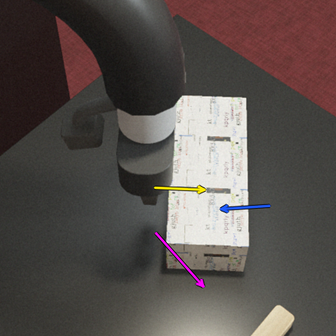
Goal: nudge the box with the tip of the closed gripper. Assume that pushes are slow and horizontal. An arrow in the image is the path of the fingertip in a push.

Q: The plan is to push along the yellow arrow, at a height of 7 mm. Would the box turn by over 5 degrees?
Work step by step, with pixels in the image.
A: The push goes from (155, 187) to (204, 189).
In the image, it goes mostly right.
The center of mass is at (207, 180). Projected to the push's height, it's at (206, 190).
The push's line passes through the center of mass.
Pushing right, through the center of mass, slides it with almost no turn.
Answer: No
